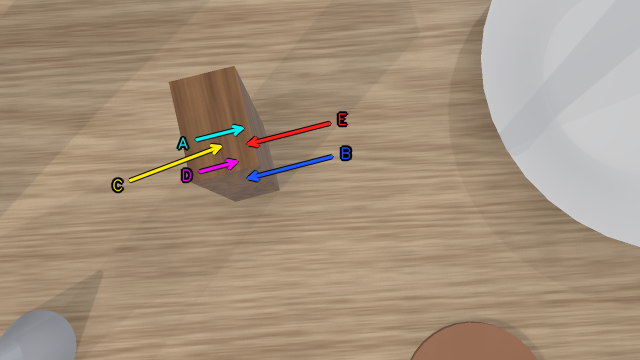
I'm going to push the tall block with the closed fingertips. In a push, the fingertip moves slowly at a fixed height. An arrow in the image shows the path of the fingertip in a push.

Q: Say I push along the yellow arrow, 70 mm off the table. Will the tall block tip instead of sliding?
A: Yes
